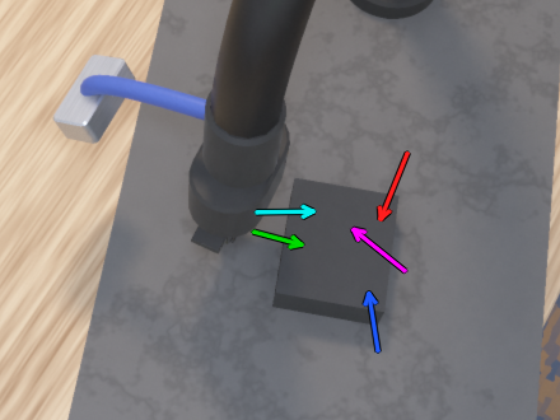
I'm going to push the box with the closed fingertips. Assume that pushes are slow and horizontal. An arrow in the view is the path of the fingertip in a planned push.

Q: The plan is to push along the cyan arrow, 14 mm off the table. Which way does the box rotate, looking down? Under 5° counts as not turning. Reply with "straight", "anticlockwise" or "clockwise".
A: clockwise
